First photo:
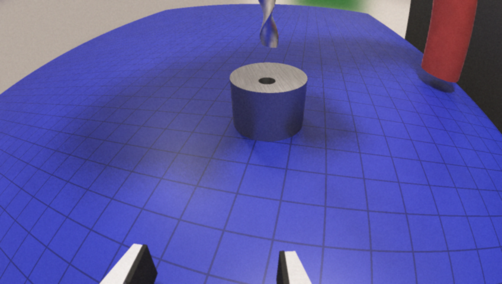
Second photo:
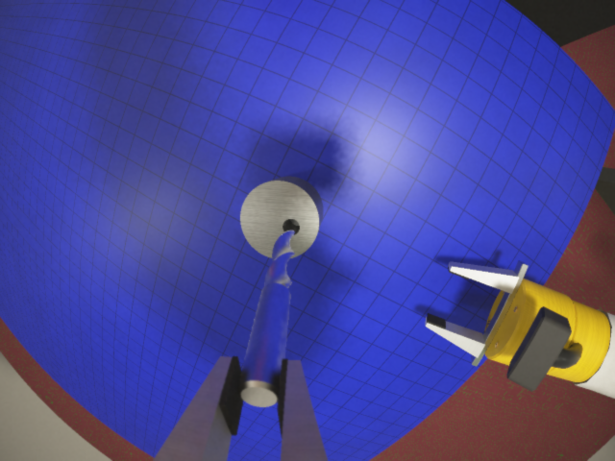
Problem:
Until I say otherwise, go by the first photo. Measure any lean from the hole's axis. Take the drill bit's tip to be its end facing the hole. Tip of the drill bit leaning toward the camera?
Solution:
No
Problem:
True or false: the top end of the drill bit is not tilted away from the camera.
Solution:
True
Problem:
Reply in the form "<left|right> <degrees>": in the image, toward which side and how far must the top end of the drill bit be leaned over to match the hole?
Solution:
right 3
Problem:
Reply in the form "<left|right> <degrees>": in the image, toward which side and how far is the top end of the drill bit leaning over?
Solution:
left 3
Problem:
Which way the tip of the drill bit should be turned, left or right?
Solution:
It should be turned to the left.
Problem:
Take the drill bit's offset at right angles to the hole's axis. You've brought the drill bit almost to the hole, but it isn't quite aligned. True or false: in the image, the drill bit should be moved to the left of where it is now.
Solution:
True
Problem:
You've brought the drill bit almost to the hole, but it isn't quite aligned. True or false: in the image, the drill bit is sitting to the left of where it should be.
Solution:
False
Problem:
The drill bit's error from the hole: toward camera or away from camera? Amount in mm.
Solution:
Toward camera, 1.8 mm.
